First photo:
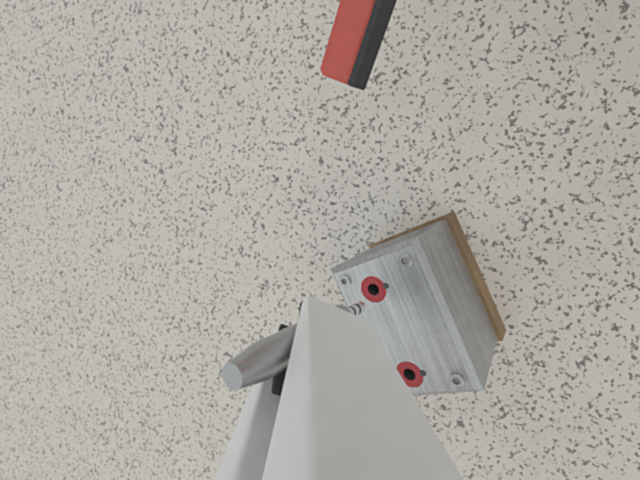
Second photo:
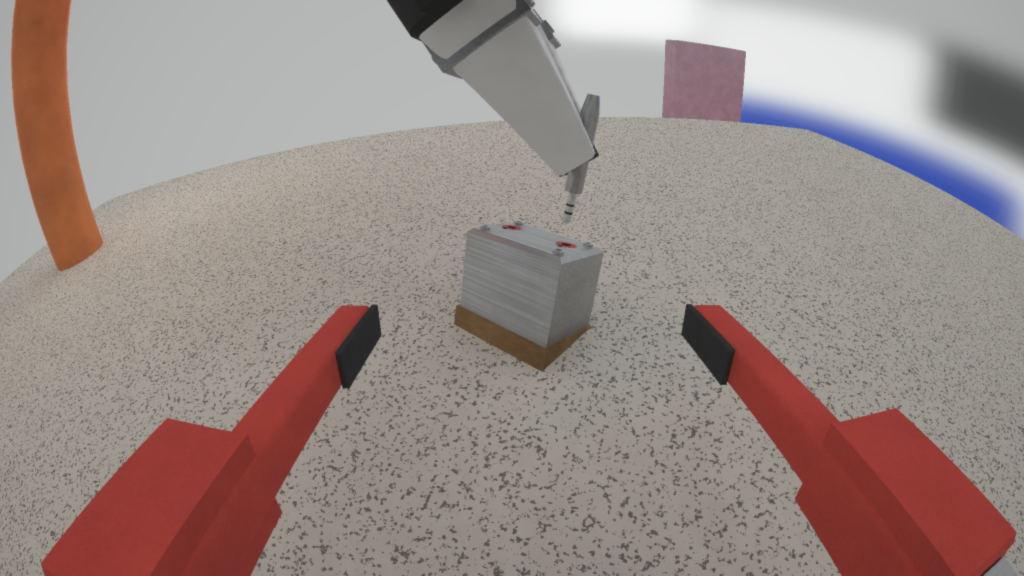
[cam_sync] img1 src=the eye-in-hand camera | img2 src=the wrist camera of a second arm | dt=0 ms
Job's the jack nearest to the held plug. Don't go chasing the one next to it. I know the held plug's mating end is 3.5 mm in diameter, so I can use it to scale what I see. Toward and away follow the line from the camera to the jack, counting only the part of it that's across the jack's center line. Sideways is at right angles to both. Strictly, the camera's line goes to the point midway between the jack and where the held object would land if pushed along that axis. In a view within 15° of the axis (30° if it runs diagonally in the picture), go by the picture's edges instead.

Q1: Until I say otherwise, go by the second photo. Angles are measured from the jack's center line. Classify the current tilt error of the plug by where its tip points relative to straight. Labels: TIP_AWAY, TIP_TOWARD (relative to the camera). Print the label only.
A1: TIP_AWAY
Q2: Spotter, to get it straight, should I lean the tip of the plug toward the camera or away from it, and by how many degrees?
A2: Toward the camera, 8°
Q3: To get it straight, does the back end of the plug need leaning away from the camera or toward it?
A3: Away from the camera
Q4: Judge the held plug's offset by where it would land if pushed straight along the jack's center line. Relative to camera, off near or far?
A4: Far
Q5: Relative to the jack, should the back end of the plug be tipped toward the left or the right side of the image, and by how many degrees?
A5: Toward the left side, 3 degrees
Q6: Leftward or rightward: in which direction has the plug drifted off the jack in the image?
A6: Leftward
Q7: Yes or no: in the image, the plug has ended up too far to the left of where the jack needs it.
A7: Yes
